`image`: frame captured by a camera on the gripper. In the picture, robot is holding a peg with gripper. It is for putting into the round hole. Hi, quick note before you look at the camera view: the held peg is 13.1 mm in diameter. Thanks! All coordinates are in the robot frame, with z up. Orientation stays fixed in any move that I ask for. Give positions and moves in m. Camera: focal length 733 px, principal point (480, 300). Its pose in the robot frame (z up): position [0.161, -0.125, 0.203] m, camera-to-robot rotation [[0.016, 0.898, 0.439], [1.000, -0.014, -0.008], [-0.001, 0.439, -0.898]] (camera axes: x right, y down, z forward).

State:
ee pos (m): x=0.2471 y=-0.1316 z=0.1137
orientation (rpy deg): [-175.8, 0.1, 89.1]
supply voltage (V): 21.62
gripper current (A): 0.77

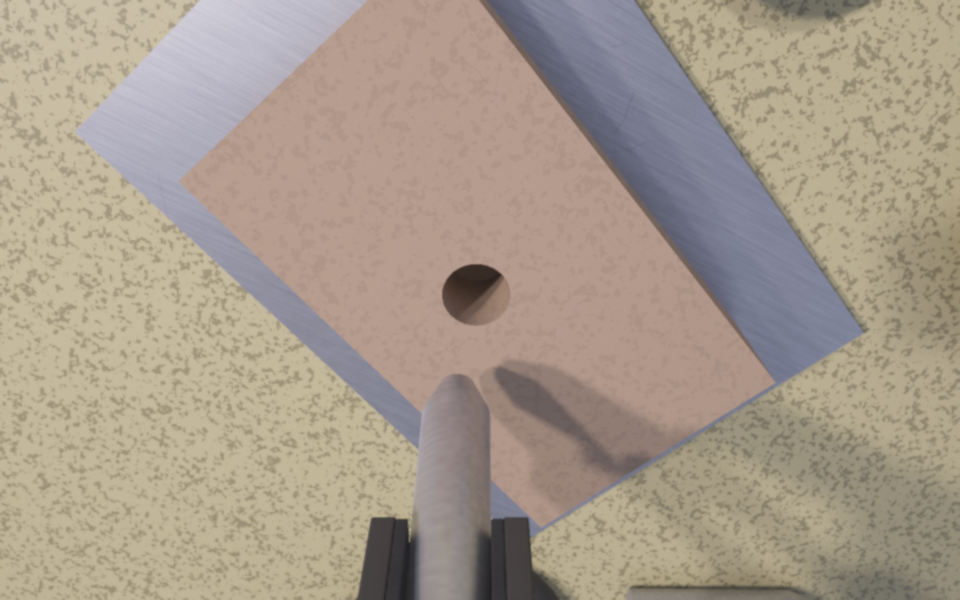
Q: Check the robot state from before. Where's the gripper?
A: x=0.2471 y=-0.1316 z=0.1137
